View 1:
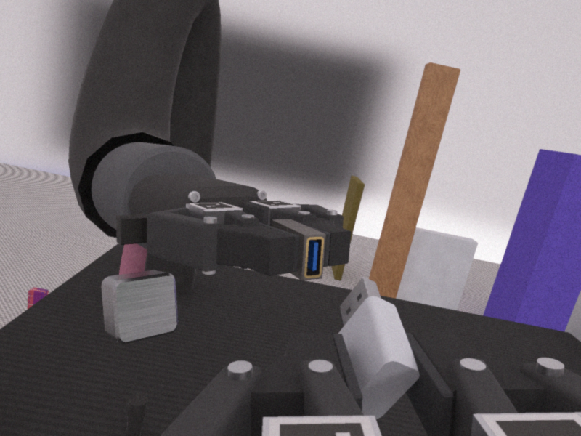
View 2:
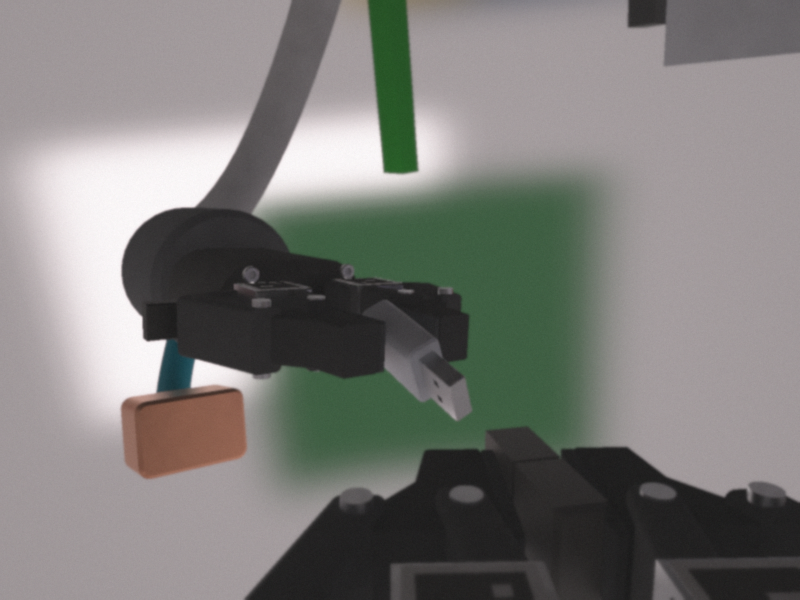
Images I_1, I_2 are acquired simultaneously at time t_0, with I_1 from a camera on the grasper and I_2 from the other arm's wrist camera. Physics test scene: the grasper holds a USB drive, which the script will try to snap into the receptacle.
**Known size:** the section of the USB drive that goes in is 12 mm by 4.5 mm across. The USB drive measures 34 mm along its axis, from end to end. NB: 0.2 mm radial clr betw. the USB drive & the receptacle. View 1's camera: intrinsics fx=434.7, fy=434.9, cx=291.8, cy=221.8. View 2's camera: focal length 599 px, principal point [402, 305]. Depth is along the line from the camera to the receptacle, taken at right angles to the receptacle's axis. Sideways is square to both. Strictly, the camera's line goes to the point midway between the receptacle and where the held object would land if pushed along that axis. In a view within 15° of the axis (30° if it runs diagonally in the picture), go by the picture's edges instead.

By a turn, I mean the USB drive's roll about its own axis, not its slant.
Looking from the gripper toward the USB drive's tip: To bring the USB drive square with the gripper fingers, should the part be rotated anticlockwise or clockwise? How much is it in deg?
29 degrees anticlockwise
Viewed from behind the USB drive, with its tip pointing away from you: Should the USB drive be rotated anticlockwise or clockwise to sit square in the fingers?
anticlockwise
